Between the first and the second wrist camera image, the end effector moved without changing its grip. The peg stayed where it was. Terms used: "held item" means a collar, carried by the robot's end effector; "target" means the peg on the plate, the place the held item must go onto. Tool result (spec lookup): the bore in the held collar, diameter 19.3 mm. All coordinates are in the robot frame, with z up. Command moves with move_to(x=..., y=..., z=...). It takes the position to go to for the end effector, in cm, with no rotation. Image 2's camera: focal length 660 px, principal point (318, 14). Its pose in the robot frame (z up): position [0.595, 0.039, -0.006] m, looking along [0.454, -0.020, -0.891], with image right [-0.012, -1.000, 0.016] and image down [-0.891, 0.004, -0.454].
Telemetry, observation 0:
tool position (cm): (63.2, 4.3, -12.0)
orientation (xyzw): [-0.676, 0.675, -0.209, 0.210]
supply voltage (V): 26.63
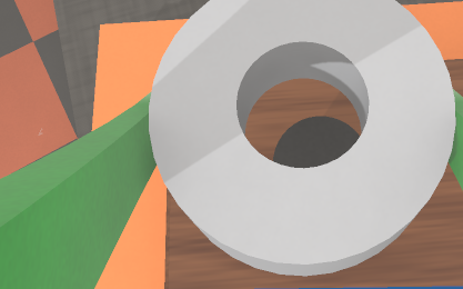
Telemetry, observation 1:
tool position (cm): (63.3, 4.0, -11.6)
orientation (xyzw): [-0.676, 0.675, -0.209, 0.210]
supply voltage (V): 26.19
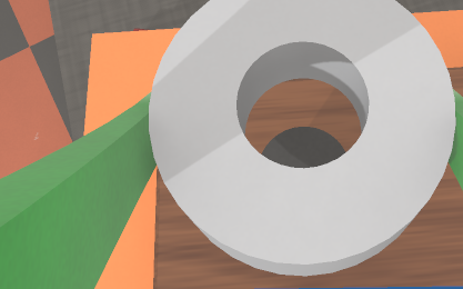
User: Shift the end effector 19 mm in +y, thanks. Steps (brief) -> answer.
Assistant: Now at (63.3, 4.0, -11.6)
Move by (0.0, 1.9, 0.0)
x: 63.3 + 0.0 = 63.3
y: 4.0 + 1.9 = 5.9
z: -11.6 + 0.0 = -11.6
=> move_to(x=63.3, y=5.9, z=-11.6)

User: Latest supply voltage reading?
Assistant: 26.19 V

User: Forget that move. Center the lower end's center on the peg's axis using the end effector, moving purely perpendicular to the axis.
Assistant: move_to(x=62.9, y=4.0, z=-11.6)

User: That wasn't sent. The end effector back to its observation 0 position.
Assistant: move_to(x=63.2, y=4.3, z=-12.0)
